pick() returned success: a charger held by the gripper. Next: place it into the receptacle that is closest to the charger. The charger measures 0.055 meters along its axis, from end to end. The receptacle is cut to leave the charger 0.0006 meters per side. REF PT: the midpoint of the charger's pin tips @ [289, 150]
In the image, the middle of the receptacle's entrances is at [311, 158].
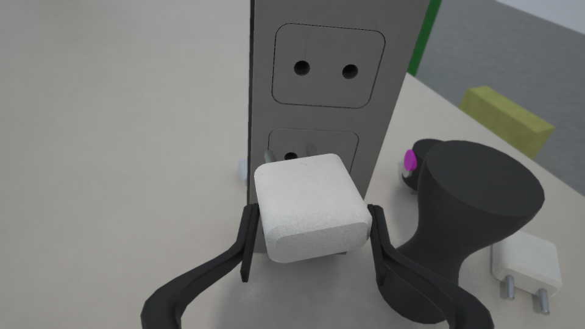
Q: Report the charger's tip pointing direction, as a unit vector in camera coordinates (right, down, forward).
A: [-0.20, -0.59, 0.78]

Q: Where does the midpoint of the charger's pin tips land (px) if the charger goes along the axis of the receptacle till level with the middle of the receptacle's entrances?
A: [289, 146]

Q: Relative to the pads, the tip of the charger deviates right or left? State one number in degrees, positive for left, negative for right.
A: 15

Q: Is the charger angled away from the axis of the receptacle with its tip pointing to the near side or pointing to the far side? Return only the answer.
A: Far side

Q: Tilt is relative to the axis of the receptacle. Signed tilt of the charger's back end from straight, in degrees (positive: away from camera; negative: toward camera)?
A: -3°

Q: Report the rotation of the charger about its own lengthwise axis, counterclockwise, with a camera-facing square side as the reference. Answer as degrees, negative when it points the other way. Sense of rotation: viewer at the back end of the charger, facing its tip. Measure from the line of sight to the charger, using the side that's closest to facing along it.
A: -13

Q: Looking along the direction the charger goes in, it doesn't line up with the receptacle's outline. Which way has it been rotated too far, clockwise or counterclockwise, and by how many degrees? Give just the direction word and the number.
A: counterclockwise 7

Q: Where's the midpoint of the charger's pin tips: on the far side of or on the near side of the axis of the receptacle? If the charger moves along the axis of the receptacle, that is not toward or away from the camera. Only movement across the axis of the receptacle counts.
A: Near side

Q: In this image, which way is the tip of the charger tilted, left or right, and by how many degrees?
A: Left, 10 degrees

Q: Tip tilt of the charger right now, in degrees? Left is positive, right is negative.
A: +10°
